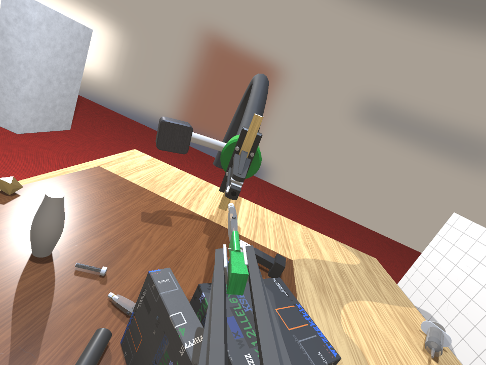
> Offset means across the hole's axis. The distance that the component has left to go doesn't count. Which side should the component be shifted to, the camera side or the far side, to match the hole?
The far side, 1.5 mm.

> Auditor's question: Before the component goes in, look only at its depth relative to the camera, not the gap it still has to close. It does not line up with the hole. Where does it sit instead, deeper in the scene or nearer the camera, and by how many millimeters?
Nearer the camera, 1.5 mm

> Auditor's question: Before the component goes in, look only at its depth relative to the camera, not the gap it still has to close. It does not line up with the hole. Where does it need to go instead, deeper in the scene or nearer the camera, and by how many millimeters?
Deeper in the scene, 1.5 mm

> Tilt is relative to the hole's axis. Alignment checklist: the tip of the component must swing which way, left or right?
right

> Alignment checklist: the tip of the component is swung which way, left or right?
left
